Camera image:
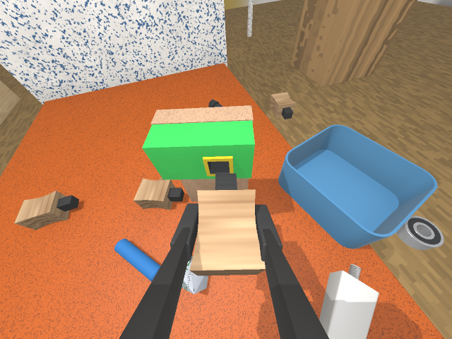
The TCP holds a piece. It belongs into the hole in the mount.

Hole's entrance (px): (219, 168)
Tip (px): (225, 178)
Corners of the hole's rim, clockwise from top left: (207, 161), (228, 161), (229, 173), (210, 174)
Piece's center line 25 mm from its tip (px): (226, 209)
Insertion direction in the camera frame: [0.02, -0.81, 0.59]
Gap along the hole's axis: 14 mm
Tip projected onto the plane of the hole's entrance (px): (226, 165)
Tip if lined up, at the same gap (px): (218, 181)

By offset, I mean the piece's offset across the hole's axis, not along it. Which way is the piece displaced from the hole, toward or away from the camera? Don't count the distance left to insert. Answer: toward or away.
toward

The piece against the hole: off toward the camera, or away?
toward the camera

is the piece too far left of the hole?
no

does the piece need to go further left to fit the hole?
yes

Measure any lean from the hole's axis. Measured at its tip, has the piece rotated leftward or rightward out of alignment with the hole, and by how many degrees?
Leftward, 2°
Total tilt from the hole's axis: 2°
